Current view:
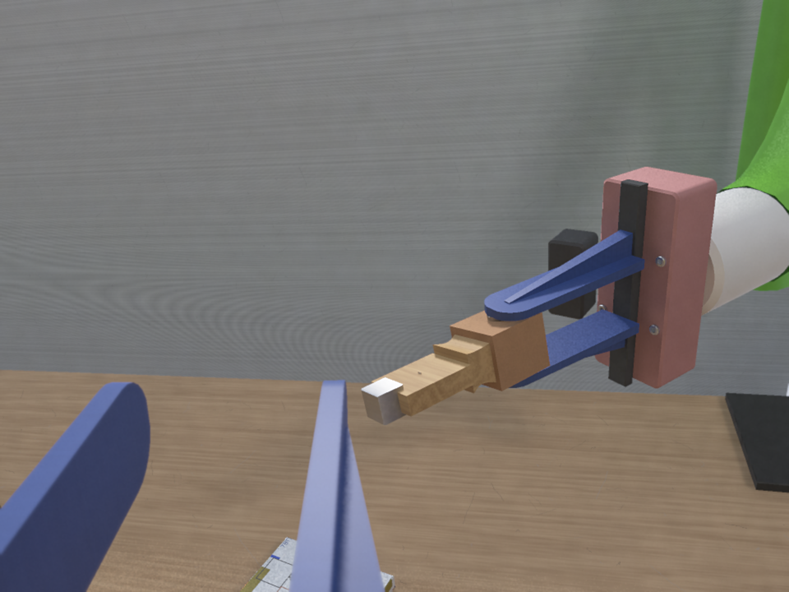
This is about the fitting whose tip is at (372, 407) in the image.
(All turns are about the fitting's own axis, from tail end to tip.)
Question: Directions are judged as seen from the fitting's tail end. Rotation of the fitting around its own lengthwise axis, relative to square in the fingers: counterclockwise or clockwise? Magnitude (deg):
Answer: clockwise, 11.1°
